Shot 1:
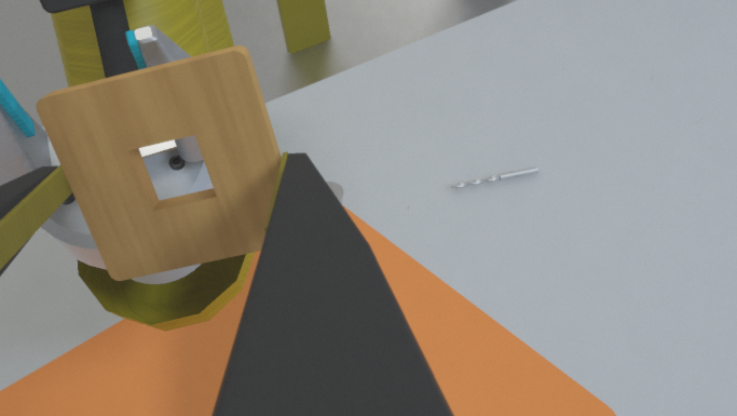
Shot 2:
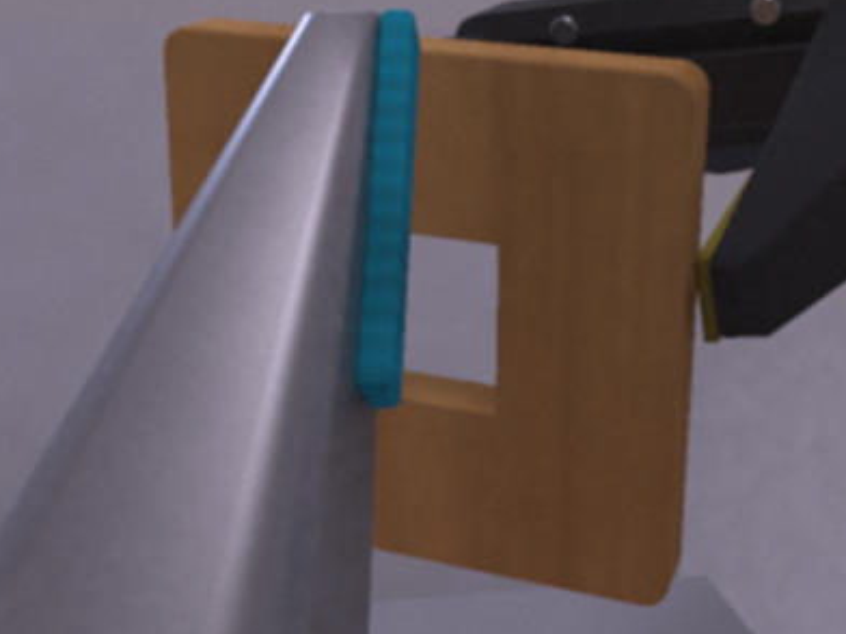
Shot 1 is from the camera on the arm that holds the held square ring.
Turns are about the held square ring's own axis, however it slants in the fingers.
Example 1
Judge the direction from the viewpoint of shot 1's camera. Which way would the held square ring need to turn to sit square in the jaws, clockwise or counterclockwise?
Clockwise
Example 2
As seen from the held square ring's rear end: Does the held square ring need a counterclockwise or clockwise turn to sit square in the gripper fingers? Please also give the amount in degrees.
10.6° clockwise
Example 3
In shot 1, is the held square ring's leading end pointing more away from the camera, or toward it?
Away
